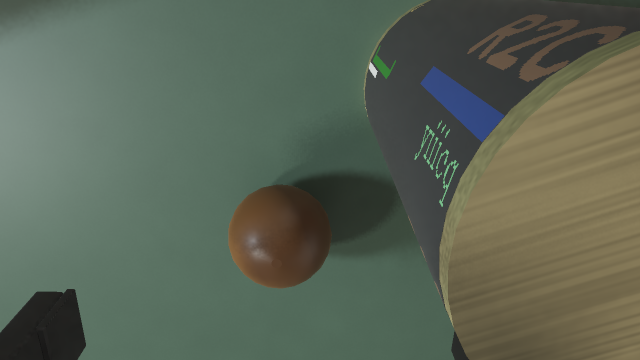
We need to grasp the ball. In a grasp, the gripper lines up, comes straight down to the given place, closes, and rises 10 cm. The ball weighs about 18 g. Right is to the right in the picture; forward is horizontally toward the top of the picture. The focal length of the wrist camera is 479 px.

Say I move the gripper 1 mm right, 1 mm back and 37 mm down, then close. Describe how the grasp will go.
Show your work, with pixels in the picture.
Open fingertips: (131, 250) and (429, 255)
Their height above the table: 32 mm
Way in: clear.
The fingers overlap it by 7 mm from their tips.
They meet a corner or a slope.
That's too steep for friction to hold.
Answer: It slips out of the fingers as they lift.
